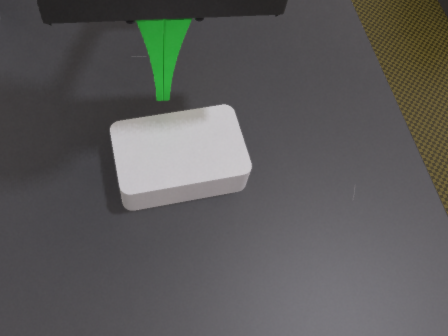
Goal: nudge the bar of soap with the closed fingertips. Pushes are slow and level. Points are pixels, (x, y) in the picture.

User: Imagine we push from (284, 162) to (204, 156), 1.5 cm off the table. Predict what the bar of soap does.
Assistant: It slides along with almost no turn.
